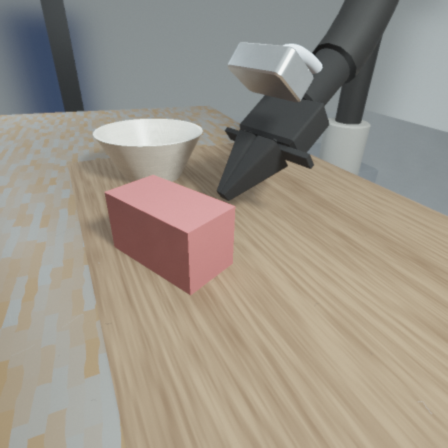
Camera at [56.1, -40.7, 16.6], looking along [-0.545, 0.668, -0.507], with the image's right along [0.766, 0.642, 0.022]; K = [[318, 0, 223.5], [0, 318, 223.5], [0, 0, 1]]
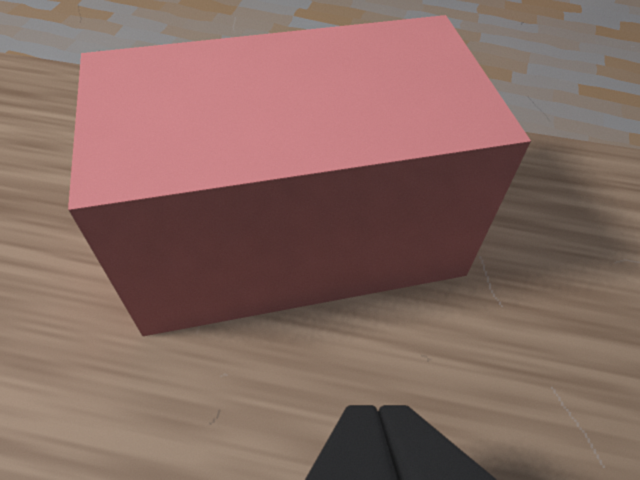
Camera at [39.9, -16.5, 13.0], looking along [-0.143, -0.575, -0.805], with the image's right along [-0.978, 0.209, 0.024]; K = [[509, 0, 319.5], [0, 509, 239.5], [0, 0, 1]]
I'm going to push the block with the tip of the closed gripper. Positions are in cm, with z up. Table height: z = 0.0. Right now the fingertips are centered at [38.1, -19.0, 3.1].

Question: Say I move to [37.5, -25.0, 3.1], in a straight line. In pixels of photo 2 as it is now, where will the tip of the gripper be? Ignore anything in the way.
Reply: [336, 191]

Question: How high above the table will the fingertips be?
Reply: 3.1 cm

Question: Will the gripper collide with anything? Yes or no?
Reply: Yes

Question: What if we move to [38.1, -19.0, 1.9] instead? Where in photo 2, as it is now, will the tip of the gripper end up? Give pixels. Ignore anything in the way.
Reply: [369, 445]

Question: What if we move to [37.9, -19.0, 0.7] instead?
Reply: [372, 458]
